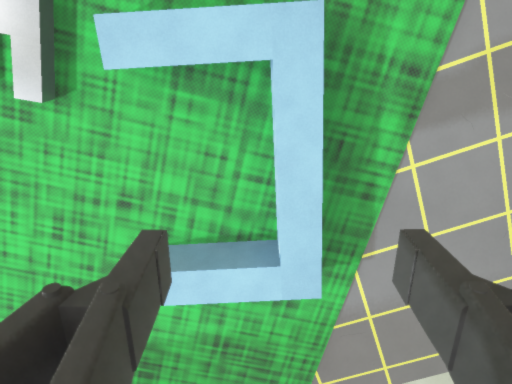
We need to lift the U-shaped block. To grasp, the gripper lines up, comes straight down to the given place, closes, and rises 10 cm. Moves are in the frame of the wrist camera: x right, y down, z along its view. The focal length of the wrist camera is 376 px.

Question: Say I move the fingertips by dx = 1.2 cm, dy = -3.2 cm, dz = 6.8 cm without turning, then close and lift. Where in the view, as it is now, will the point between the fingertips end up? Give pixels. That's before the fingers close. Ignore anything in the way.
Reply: (295, 177)

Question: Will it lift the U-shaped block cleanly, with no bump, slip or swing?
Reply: Yes

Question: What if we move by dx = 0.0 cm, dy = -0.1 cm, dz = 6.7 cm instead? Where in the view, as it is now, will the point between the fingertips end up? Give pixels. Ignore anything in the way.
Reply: (273, 232)

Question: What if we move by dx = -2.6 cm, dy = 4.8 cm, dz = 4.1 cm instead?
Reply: (222, 342)

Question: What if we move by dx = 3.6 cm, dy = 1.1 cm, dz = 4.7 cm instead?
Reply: (349, 263)

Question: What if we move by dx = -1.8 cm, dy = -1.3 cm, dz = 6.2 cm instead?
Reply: (240, 212)
